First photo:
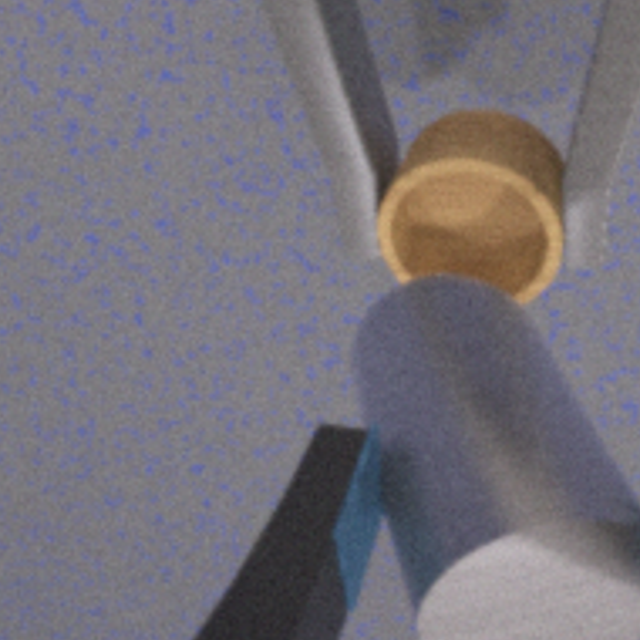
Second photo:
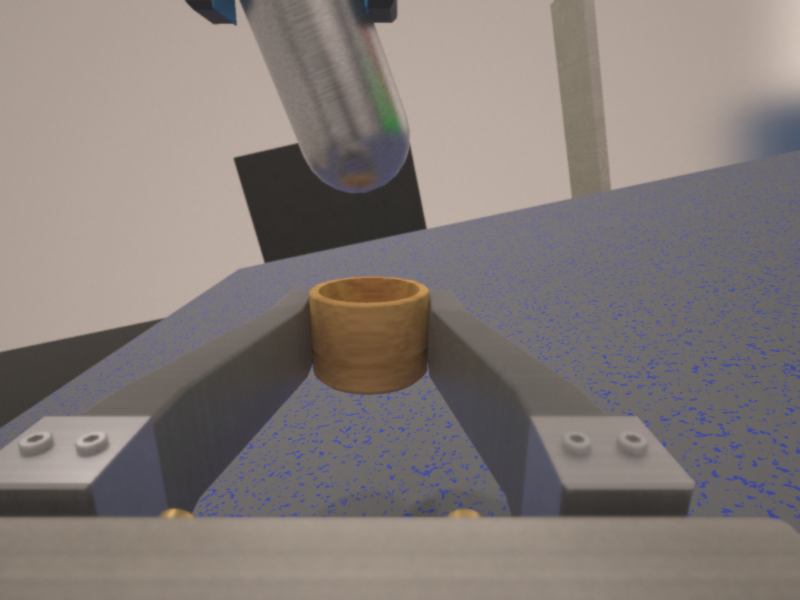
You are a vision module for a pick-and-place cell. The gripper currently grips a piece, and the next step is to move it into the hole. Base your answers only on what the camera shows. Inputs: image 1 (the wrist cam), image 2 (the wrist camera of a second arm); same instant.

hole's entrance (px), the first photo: (468,240)
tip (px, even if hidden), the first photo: (430,316)
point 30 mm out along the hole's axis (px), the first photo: (444,323)
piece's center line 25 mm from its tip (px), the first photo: (462,402)
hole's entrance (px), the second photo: (369,289)
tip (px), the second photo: (375,188)
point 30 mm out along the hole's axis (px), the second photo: (367,189)
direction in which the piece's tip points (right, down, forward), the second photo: [0.35, 0.90, 0.25]
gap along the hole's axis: 30 mm
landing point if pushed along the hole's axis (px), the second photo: (376,290)
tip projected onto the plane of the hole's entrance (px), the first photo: (456,233)

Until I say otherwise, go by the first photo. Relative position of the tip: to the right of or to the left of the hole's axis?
left

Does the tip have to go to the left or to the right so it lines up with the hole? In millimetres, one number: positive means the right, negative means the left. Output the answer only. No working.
3

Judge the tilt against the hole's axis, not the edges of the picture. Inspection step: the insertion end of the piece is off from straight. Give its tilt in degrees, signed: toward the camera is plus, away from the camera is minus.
-6°

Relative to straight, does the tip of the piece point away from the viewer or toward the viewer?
away

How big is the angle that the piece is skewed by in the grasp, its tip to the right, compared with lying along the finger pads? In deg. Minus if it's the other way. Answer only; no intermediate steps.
-21

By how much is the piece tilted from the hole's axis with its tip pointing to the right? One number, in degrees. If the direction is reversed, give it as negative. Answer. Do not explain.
-20

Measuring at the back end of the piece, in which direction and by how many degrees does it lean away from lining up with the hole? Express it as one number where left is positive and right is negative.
-20°
